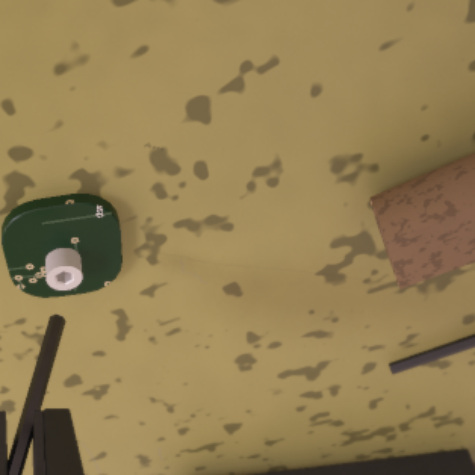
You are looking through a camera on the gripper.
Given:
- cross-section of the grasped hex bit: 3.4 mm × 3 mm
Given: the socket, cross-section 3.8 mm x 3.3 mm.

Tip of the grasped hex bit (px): [58, 317]
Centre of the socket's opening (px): [64, 278]
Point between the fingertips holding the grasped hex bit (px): [19, 430]
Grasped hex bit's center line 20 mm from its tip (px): [32, 405]
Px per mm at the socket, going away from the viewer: 3.1
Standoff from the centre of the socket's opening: 11.5 mm
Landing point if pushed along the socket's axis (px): [55, 275]
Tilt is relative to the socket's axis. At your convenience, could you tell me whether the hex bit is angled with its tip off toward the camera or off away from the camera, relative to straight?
Toward
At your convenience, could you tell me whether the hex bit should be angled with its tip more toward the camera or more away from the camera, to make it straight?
Away
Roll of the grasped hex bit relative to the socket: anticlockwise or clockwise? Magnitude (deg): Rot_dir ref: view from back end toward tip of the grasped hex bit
Can't tell exactly from this view: probably between 0° and 33° anticlockwise. A closer look or another angle would help.
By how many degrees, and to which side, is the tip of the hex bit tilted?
18° to the right
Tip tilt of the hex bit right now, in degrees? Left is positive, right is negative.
-18°
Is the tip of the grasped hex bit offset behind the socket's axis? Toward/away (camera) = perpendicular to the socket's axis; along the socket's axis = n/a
No
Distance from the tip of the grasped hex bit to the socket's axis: 2.3 mm
